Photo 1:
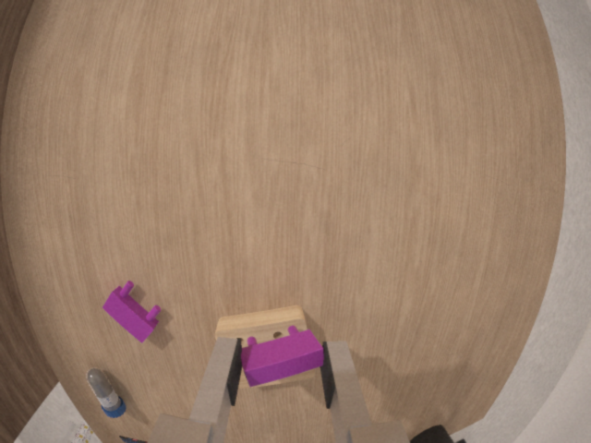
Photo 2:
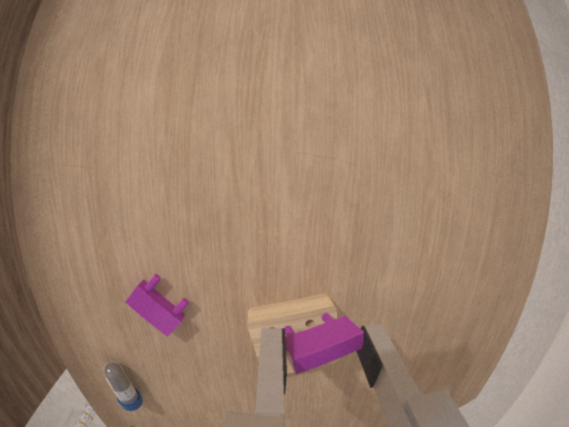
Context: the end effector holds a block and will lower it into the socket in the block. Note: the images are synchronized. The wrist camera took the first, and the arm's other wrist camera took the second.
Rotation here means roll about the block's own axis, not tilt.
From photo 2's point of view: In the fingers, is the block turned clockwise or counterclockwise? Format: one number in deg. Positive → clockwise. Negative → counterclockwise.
-13
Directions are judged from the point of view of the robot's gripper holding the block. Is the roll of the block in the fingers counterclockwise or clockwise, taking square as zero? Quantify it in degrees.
Counterclockwise, 13 degrees
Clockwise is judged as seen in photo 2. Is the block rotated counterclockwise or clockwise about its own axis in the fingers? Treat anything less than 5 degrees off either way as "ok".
Counterclockwise
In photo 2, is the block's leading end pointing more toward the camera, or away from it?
Away
